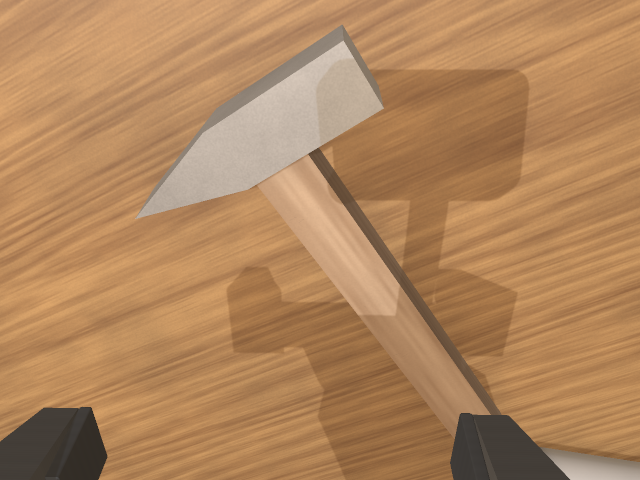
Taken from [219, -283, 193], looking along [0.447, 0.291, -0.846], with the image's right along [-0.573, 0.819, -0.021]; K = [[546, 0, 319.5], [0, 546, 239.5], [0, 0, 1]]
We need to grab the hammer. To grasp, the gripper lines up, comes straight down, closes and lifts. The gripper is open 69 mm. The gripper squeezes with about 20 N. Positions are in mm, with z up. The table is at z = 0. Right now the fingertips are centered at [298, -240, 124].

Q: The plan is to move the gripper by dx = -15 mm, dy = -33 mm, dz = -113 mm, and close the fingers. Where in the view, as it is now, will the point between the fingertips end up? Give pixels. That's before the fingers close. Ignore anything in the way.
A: [247, 95]

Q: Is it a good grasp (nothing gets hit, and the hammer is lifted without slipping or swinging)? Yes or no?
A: No
